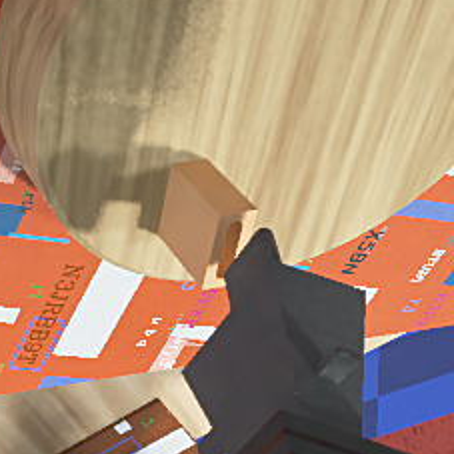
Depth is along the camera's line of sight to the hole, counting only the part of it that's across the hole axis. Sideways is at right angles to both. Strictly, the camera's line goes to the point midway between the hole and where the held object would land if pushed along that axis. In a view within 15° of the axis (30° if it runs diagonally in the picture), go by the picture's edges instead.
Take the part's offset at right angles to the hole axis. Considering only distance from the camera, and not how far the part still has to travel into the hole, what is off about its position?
It is too close to the camera

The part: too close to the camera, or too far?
Too close

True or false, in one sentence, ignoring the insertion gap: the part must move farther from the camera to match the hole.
True, it must move farther from the camera.

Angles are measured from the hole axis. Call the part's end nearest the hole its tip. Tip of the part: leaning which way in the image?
Right

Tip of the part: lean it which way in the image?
Left

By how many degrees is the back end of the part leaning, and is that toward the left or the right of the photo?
17°, toward the left.

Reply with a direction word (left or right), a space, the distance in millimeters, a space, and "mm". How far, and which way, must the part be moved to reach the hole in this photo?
left 1.5 mm

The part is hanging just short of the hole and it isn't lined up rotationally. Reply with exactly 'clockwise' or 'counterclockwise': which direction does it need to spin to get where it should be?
counterclockwise

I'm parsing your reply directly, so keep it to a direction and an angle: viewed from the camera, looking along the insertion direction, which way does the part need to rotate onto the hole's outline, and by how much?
counterclockwise 18°
